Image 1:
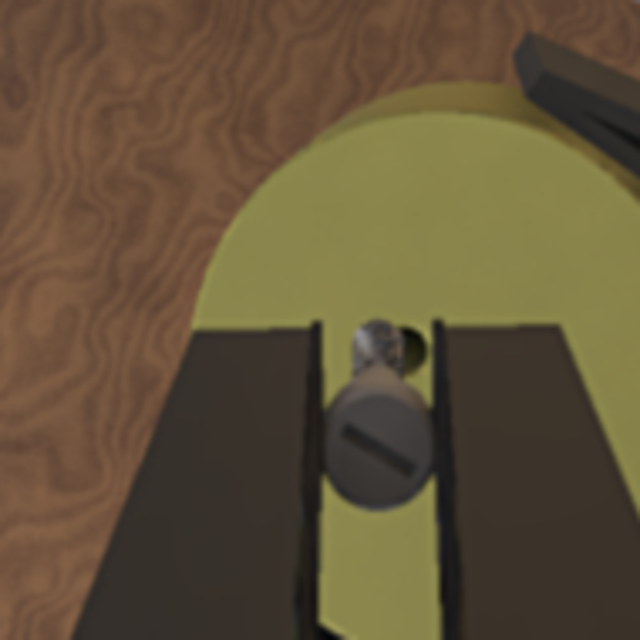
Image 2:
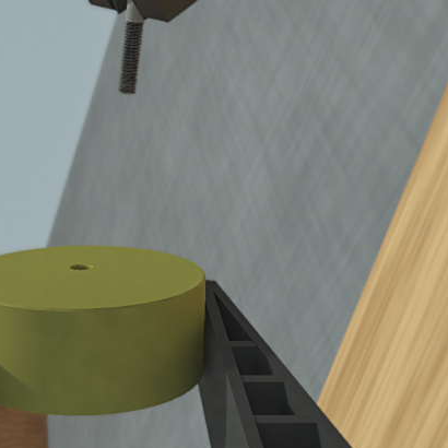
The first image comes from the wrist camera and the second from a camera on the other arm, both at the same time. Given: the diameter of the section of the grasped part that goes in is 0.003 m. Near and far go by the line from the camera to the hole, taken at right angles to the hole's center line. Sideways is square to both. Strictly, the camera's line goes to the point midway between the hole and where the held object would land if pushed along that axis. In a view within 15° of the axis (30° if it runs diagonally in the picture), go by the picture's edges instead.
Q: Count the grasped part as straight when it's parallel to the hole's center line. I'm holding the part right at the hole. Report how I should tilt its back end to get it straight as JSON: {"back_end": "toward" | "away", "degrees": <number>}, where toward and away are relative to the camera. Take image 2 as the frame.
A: {"back_end": "away", "degrees": 7}

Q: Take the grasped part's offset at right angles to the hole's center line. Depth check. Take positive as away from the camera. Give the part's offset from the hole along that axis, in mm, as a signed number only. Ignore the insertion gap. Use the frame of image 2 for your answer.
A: +2.7

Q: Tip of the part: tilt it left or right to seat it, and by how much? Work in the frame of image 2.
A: Right by 7°

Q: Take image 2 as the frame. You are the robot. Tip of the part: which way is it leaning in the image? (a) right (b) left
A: b

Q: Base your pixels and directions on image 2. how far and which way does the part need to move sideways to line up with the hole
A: 7.4 mm left

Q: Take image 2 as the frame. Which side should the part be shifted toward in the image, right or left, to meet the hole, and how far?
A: Left, 7.4 mm
